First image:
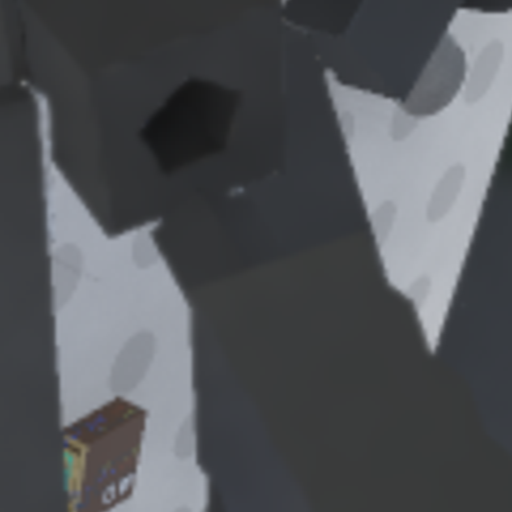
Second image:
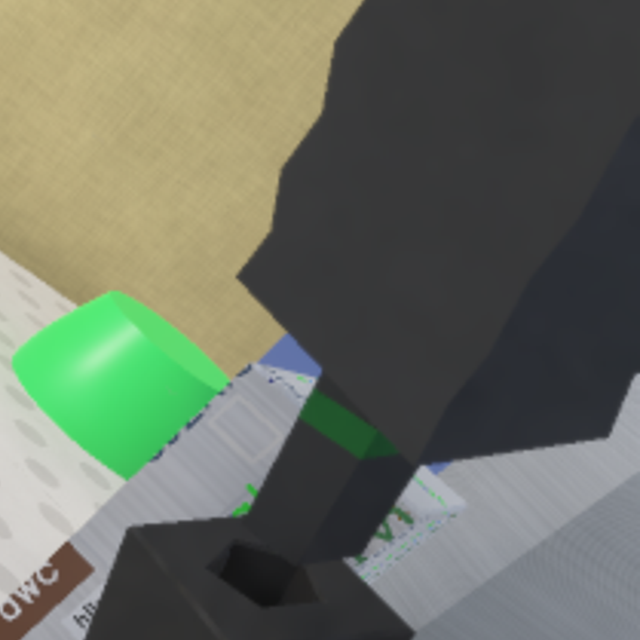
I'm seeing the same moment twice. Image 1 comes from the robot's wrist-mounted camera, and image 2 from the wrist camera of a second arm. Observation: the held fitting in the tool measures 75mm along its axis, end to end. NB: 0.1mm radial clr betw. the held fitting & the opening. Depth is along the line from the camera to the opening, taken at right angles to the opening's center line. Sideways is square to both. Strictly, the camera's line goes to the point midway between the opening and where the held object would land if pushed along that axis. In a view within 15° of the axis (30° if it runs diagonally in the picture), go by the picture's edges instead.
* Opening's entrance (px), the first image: [192, 126]
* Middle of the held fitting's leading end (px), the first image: [199, 226]
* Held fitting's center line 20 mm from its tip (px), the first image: [289, 382]
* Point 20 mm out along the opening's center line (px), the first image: [296, 242]
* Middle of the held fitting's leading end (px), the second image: [300, 530]
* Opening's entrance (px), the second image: [266, 573]
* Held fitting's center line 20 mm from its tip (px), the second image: [429, 312]
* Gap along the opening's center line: 8.3 mm
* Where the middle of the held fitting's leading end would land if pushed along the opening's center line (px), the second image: [259, 608]
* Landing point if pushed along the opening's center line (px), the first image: [161, 179]

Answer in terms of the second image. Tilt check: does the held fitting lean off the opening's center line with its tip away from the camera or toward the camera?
Away

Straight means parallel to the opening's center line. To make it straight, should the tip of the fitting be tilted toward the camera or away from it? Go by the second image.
The tip should be tilted 7° toward the camera.

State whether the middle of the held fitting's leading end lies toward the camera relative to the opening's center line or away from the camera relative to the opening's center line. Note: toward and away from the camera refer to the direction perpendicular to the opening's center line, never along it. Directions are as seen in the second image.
Toward

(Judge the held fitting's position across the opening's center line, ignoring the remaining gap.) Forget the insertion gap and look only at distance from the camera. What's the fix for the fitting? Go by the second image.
Move it away from the camera.

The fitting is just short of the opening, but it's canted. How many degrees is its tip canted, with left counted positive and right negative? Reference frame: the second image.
+2°

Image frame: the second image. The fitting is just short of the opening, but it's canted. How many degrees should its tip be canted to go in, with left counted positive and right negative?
-2°
